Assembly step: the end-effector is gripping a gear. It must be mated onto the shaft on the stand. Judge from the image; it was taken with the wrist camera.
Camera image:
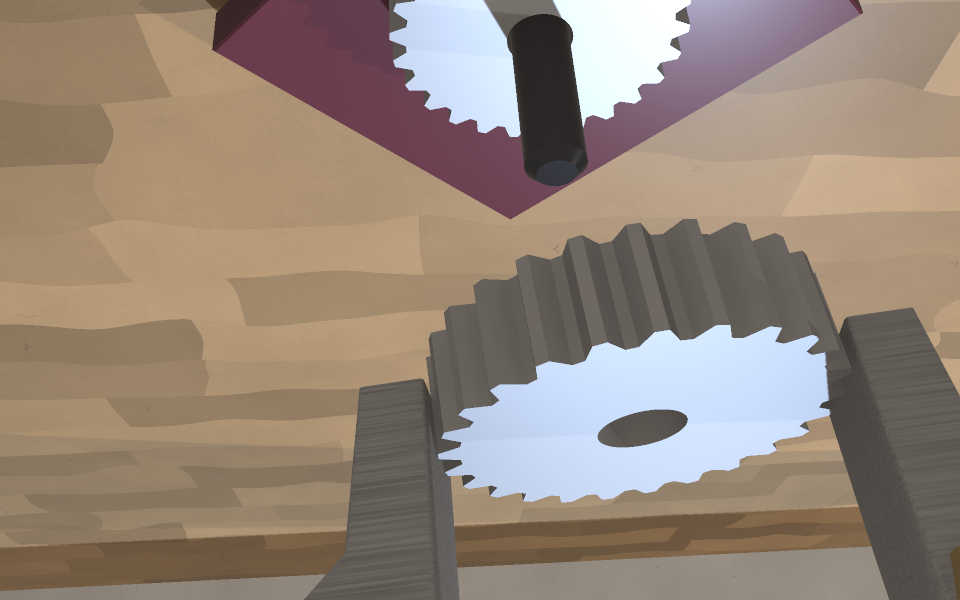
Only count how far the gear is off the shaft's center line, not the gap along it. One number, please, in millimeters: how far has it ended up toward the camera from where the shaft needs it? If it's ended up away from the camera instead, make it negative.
+6.3 mm

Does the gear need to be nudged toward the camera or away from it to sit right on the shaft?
Away from it

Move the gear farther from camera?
Yes

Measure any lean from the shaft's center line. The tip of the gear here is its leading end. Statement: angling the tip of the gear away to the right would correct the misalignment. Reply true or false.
true

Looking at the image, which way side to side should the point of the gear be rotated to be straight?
Right

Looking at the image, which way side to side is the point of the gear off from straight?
Left

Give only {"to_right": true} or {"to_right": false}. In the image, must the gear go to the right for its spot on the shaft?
{"to_right": false}

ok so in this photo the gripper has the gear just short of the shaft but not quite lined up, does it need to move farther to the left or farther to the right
farther to the left

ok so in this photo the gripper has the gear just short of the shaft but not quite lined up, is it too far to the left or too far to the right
too far to the right
